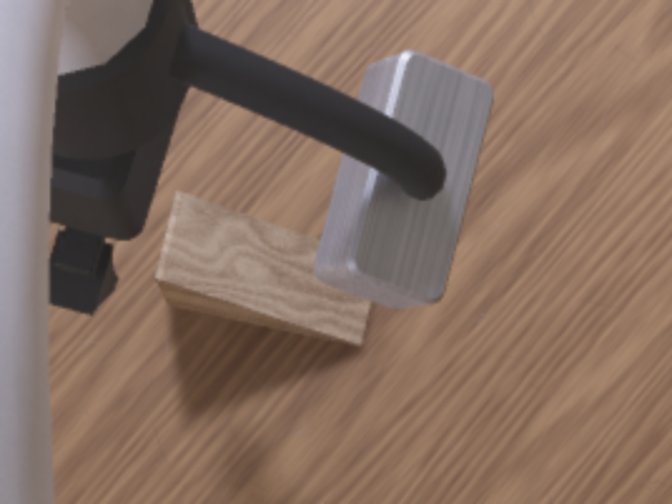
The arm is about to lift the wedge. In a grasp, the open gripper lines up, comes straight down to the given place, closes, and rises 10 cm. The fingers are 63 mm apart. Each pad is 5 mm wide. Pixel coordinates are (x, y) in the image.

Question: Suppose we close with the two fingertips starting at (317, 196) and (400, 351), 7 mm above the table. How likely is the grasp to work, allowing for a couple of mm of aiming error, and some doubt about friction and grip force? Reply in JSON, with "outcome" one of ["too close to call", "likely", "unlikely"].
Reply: {"outcome": "unlikely"}
